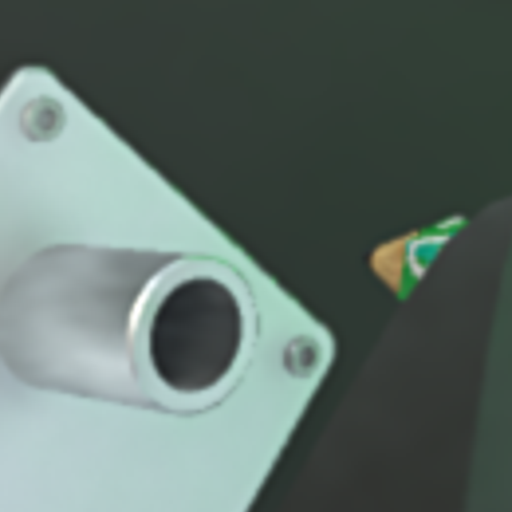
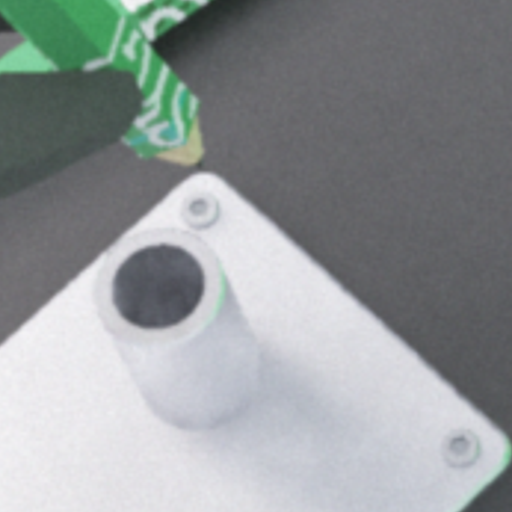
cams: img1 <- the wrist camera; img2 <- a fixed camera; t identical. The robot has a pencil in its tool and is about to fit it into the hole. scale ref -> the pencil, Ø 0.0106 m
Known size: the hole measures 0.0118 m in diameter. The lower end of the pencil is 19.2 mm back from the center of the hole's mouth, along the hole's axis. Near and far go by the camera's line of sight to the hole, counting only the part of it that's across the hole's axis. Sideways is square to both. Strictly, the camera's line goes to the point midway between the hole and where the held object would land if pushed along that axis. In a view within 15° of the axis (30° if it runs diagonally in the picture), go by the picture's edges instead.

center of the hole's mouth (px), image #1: [196, 334]
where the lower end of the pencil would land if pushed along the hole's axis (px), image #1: [257, 248]
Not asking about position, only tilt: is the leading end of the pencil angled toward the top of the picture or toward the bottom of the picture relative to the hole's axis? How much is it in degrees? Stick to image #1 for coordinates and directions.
4° up
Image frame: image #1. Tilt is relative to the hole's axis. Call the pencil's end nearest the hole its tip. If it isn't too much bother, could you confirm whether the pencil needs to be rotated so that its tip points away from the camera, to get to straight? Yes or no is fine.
No
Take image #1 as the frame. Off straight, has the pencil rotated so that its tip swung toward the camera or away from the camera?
Away from the camera
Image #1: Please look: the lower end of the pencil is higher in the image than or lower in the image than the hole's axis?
higher
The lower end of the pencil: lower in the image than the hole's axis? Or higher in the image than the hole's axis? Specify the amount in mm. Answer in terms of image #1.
9.5 mm higher
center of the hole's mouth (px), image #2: [158, 286]
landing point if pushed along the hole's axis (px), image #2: [229, 229]
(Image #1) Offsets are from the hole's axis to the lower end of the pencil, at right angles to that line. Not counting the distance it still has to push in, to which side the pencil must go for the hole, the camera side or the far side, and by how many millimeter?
To the camera side, 6.2 mm.
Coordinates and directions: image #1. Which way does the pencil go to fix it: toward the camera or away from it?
Toward the camera, 6.2 mm.
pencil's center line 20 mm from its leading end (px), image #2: [139, 98]
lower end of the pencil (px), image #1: [367, 256]
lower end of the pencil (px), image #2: [200, 164]
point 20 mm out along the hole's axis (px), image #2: [124, 220]
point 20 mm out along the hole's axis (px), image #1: [312, 350]
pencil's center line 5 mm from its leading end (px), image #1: [392, 262]
